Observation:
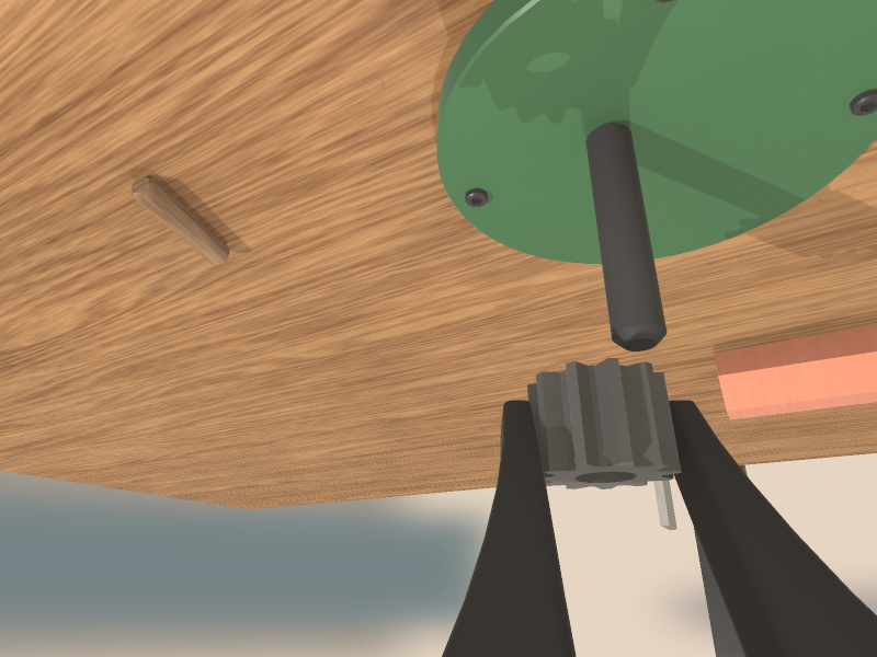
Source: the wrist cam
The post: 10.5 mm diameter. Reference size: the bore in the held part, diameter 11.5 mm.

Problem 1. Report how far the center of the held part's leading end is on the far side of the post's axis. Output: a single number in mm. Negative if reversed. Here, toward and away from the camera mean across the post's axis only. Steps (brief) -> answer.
Leading end at [593, 383], post at [640, 345]
Gap along the axis ≈ 6.2 mm
Pushed straight on, it lands at [590, 354]
Its miss has a component of 4.0 px farther from the camera
Scale that way ≈ 1.85 px/mm
Offset = 4.0 / 1.85 = 2.2 mm
Final answer: 2.2
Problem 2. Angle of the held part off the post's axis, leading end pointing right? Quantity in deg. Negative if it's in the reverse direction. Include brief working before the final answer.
Leading end at [593, 383]
10 mm back along its center line: [599, 431]
If it were straight, that would be at [599, 431]
The difference has a component of 0.4 px right
At about 5.29 px/mm, that's 0.4 / 5.29 = 0.1 mm
Its back end leans asin(0.1 / 10) = 1° that way, so its leading end points left
Final answer: -1
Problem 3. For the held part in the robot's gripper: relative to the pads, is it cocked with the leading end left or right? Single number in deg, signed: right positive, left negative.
0
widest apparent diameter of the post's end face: 34 px
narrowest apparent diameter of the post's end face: 12 px
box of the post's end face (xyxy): [623, 338, 657, 351]
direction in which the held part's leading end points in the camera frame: [0.00, -0.91, 0.42]
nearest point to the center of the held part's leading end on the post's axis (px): [644, 374]
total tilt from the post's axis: 0 degrees
